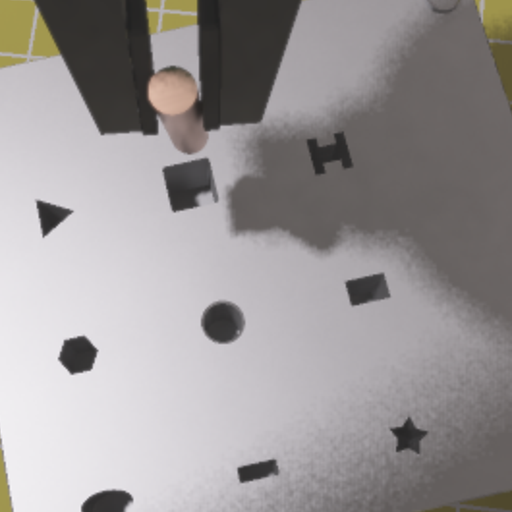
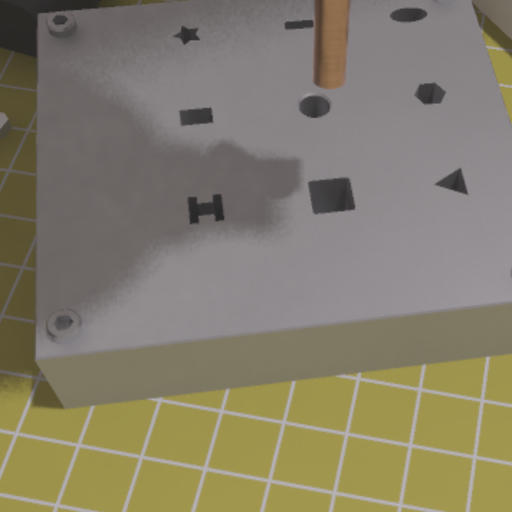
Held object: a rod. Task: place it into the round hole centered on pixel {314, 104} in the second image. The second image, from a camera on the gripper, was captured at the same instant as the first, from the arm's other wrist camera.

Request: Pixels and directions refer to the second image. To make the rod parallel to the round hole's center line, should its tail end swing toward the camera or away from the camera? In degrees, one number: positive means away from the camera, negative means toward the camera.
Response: -12

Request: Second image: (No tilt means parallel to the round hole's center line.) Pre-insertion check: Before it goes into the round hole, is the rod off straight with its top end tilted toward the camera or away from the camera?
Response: Its top end is tilted 12° away from the camera.

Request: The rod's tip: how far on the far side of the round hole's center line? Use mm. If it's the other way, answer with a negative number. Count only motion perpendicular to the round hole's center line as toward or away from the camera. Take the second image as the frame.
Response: -23

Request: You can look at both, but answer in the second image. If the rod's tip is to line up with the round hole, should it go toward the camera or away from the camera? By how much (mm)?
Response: Away, 23 mm

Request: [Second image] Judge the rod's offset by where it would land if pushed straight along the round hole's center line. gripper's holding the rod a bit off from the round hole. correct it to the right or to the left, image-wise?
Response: to the left
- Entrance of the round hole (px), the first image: [223, 322]
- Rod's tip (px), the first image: [189, 135]
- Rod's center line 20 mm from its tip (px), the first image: [181, 114]
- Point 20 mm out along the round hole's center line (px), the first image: [222, 298]
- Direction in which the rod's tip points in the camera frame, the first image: [0.08, 0.09, 0.99]
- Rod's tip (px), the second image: [329, 80]
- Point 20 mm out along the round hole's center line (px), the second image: [313, 17]
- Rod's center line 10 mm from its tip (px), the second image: [331, 17]
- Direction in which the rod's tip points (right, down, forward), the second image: [-0.05, 0.60, 0.80]
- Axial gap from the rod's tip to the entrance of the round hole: 26 mm
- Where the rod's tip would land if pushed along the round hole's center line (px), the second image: [328, 193]
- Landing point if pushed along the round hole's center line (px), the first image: [194, 187]
